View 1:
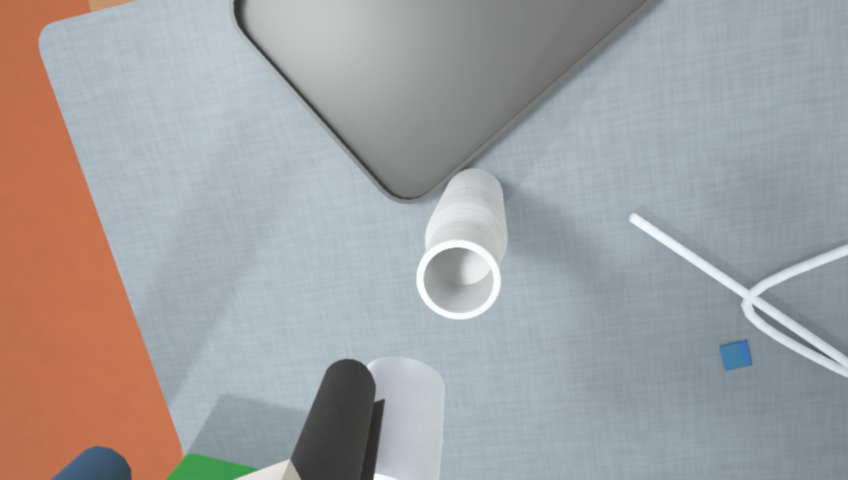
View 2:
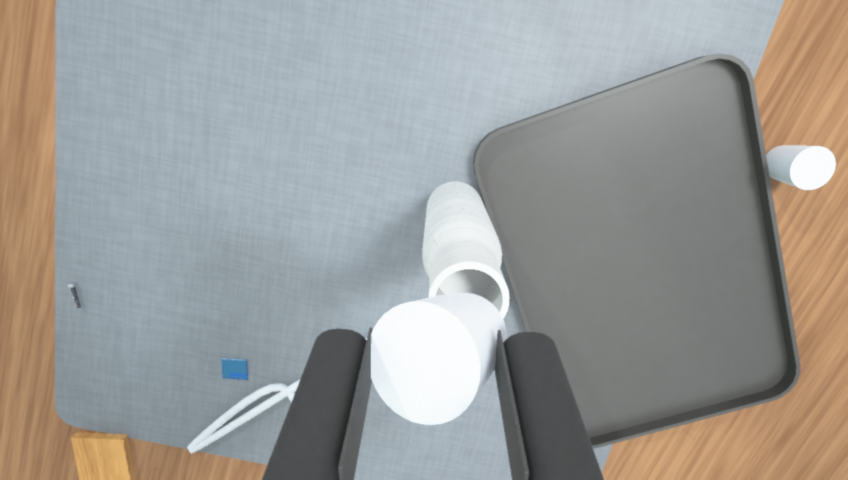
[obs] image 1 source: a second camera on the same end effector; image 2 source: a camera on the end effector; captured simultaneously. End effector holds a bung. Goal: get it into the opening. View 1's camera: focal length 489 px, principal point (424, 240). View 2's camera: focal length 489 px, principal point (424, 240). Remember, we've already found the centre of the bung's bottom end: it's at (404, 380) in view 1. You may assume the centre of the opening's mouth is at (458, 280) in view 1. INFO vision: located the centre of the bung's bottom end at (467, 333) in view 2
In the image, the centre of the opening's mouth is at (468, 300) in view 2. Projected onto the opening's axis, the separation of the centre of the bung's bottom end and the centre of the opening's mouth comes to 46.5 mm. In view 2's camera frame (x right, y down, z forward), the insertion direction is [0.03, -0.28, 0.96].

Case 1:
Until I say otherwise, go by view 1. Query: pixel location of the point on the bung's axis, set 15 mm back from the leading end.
(390, 442)
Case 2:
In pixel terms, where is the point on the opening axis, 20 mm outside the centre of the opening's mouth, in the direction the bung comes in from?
(453, 306)
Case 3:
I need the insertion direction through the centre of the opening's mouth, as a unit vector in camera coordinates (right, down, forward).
[0.13, -0.27, 0.95]
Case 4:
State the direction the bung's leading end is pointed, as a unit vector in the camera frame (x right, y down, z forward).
[0.17, -0.67, 0.73]
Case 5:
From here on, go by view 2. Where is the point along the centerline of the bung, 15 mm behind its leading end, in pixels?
(443, 348)
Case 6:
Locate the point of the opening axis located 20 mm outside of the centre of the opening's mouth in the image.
(473, 327)
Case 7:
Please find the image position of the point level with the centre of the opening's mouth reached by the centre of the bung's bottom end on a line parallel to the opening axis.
(458, 267)
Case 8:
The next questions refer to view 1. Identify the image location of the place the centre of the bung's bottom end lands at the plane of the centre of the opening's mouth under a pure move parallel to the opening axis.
(428, 302)
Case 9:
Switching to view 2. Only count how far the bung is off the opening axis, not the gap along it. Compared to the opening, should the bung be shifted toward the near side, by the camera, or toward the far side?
Toward the far side, 12.1 mm.
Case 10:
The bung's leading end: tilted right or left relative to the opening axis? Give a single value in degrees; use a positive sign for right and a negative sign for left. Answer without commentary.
20.3
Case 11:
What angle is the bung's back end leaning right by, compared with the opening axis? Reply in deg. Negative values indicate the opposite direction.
-20.3
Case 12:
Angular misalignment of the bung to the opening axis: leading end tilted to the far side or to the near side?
Far side
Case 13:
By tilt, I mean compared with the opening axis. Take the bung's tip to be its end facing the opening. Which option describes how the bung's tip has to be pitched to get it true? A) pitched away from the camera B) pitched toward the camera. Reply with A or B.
B
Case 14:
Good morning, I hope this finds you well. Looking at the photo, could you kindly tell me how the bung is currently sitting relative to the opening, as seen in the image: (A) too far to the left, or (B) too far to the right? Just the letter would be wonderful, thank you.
A
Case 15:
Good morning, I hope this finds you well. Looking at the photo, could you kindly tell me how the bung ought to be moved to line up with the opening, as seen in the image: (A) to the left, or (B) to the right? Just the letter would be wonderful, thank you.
B
